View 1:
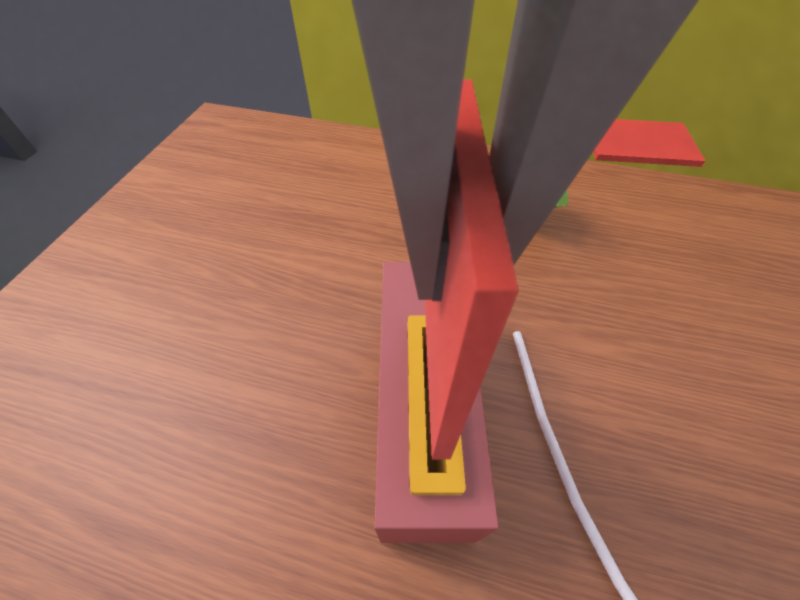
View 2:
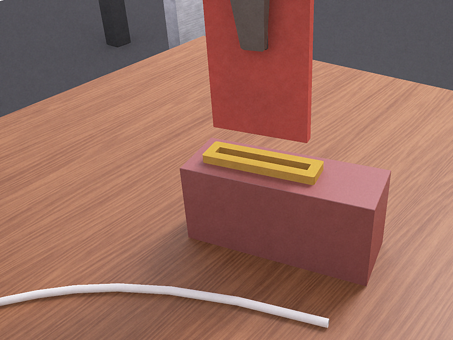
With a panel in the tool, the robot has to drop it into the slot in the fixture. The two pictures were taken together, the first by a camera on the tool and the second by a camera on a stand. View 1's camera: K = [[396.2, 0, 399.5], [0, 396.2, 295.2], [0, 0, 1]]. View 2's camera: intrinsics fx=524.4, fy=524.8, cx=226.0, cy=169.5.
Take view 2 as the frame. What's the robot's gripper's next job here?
It's lined up and straight, so guide it straight in.
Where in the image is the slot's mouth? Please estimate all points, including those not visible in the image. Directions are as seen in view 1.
[432, 391]
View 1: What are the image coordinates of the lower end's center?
[436, 373]
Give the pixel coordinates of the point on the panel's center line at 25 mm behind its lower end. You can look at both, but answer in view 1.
[442, 338]
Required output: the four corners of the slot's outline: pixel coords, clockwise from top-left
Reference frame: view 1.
[421, 327], [437, 327], [446, 473], [427, 473]
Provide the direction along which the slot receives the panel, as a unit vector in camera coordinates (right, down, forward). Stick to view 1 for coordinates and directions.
[0.00, 0.59, 0.81]
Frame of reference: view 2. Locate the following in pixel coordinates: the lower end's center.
[260, 132]
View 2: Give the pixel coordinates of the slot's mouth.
[261, 158]
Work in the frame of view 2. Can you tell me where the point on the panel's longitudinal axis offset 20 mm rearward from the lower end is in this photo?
[259, 101]
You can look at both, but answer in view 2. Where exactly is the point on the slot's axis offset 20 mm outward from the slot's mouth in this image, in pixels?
[260, 128]
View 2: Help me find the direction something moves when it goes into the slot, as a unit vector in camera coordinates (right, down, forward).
[0.06, 0.85, 0.53]
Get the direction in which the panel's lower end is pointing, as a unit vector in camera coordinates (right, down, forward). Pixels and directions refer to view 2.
[0.06, 0.85, 0.53]
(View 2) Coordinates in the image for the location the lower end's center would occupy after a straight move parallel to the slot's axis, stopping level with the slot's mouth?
[261, 157]
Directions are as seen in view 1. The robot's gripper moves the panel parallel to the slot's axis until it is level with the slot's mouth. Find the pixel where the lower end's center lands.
[432, 392]
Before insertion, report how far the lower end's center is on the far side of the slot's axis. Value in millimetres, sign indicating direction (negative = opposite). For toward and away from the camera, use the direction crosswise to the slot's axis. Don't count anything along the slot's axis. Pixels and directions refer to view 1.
0
